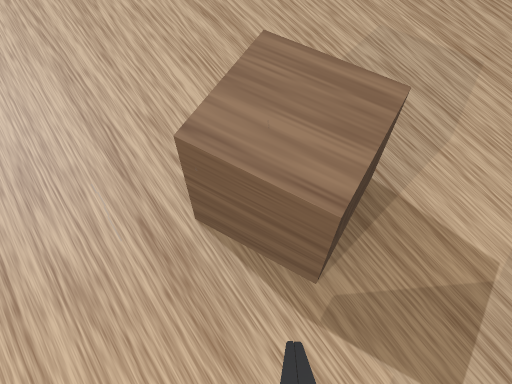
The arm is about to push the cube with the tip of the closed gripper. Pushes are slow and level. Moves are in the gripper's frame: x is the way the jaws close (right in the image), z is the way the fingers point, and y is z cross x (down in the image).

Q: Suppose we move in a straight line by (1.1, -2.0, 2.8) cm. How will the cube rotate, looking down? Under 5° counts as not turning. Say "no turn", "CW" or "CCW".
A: CCW
